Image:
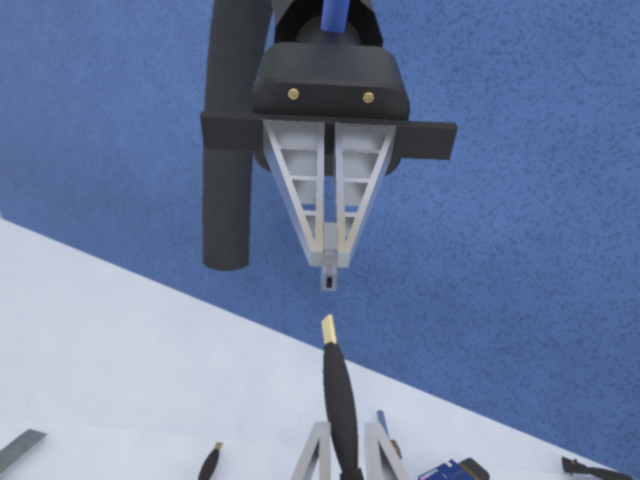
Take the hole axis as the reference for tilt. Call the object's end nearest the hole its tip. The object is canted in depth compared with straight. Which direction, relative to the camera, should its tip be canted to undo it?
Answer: Away from the camera
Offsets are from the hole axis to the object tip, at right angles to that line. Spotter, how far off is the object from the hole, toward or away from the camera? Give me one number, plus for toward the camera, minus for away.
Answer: +3 mm
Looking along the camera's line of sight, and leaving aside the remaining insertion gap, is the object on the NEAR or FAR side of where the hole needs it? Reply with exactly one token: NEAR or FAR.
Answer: NEAR
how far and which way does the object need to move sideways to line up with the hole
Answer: 1 mm right
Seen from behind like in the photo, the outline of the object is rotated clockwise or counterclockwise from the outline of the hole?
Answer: clockwise
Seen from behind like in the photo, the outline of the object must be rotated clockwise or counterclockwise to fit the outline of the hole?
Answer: counterclockwise
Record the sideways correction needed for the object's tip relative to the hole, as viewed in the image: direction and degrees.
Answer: Right, 8°
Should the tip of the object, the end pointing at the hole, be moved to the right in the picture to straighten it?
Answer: Yes
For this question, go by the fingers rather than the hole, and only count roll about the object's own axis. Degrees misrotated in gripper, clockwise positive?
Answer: +24°
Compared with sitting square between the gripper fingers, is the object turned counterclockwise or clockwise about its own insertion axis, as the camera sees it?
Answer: Clockwise
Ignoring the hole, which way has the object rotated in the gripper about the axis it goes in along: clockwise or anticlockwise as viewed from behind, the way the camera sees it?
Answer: clockwise
